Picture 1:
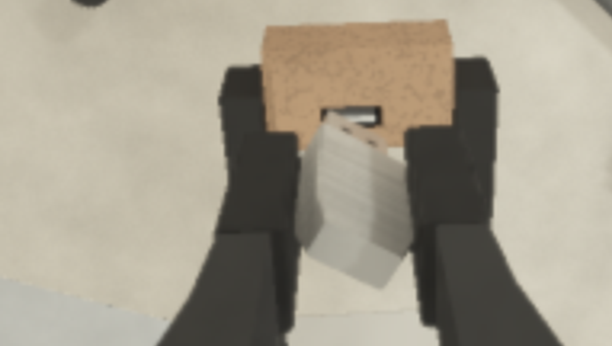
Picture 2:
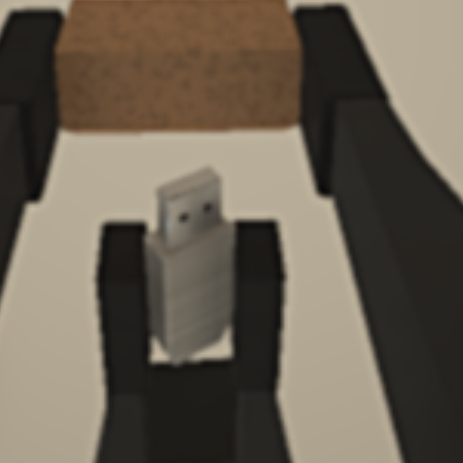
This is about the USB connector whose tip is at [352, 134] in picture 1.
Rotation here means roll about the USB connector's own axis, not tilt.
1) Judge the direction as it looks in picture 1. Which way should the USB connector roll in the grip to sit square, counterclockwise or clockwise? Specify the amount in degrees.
counterclockwise, 31 degrees
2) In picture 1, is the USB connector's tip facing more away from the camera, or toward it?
away
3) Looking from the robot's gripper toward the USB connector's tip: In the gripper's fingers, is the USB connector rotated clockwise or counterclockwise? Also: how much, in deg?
clockwise, 31 degrees
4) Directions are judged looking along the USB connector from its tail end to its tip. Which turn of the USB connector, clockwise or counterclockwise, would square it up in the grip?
counterclockwise
